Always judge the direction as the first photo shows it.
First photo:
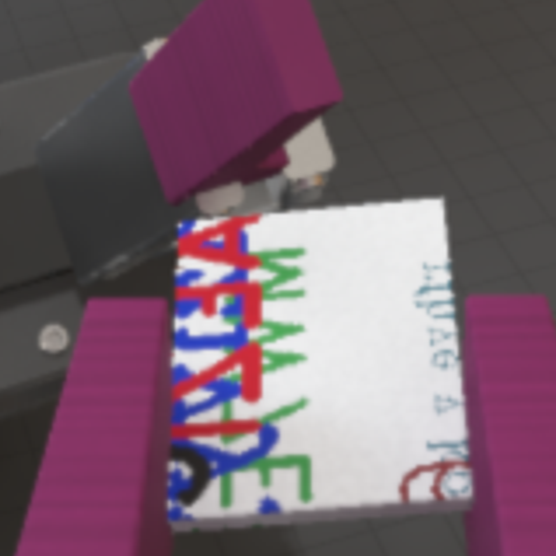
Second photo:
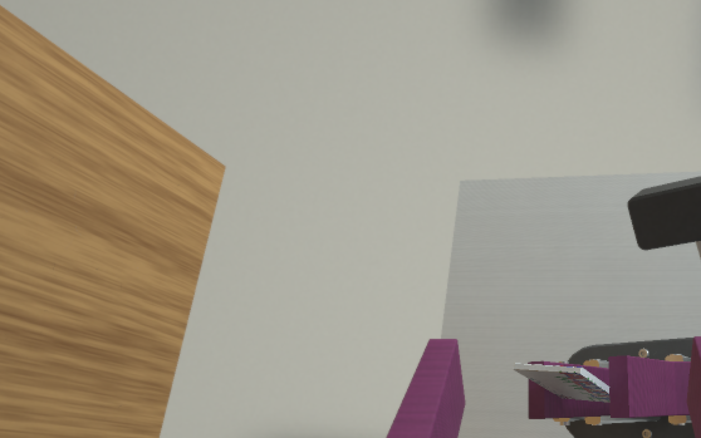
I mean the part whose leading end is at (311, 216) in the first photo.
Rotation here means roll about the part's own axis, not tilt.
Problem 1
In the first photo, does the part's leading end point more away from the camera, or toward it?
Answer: away
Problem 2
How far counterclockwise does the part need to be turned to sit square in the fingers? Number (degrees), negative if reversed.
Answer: -6
